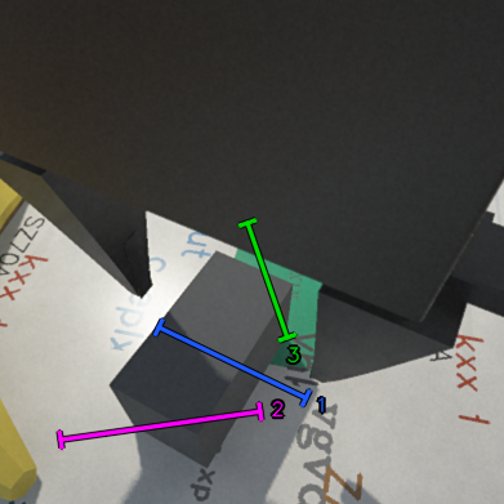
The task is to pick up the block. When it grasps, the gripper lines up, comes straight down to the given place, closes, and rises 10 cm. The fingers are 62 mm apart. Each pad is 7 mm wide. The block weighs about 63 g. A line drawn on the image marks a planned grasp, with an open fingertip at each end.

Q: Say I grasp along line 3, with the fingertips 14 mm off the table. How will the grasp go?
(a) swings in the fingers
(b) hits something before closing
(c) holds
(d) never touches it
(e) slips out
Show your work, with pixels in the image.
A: Open fingertips: [247, 222] and [287, 337]
Way in: a finger hits the block at [276, 309].
Answer: b
